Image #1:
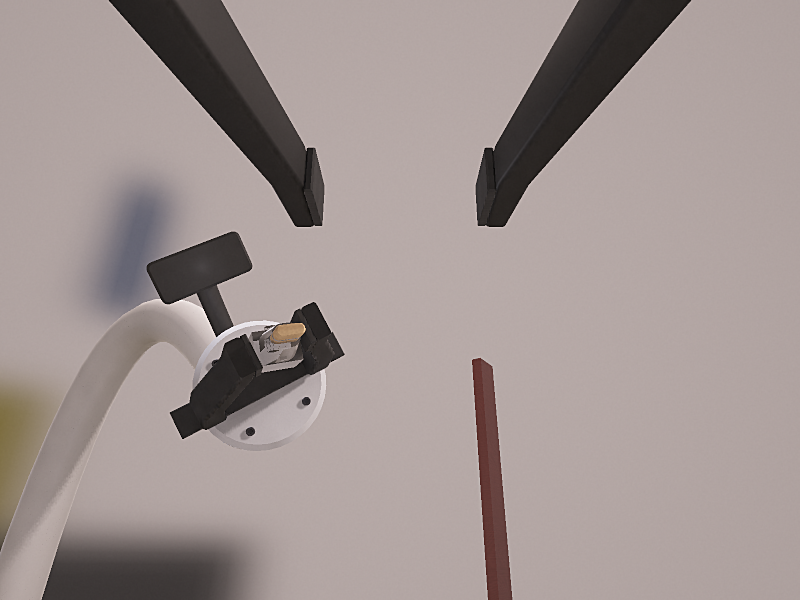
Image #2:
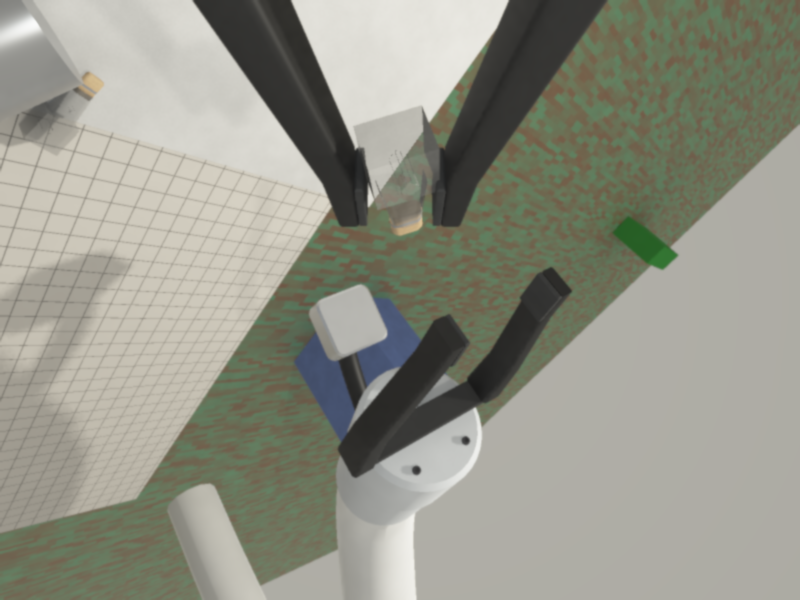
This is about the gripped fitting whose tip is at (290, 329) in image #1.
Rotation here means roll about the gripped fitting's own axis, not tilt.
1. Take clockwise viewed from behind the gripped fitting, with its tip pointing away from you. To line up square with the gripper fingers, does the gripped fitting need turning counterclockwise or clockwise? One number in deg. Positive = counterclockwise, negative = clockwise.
-17
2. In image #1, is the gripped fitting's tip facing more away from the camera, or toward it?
Toward
